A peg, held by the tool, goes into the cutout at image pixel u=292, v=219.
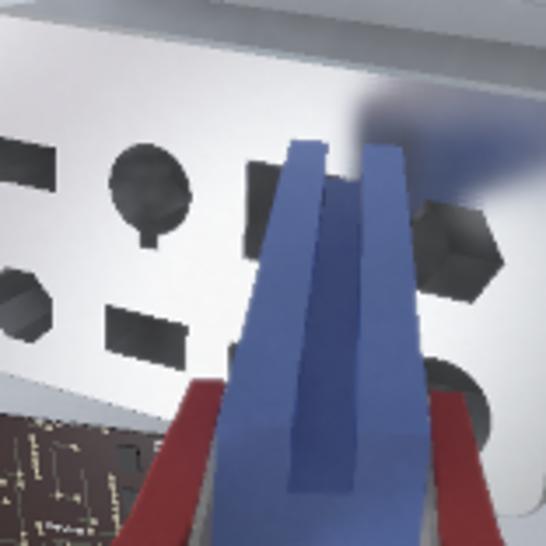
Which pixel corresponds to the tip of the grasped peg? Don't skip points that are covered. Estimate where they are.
[342, 195]

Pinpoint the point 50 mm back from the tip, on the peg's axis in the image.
[332, 321]

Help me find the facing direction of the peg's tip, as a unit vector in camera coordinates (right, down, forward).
[-0.04, -0.24, 0.97]

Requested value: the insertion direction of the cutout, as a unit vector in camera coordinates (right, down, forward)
[0.32, -0.17, 0.93]

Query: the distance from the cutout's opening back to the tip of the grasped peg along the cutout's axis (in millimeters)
9 mm

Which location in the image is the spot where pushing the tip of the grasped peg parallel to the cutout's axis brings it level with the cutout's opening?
[360, 182]

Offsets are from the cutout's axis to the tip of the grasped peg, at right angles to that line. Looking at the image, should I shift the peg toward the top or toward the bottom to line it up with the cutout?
Shift it toward the bottom of the image.

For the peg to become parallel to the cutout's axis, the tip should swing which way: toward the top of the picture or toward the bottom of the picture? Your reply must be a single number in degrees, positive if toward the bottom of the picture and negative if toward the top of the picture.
3

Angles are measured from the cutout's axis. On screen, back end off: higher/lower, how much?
Lower, 3°

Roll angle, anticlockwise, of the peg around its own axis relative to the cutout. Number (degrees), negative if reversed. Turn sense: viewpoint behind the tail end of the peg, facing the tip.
-1

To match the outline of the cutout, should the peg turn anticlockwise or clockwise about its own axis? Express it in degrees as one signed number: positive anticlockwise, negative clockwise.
1

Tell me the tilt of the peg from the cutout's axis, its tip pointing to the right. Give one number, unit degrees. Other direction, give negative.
-21

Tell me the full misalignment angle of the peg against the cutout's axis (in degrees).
21°

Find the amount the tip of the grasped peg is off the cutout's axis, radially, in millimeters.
18 mm
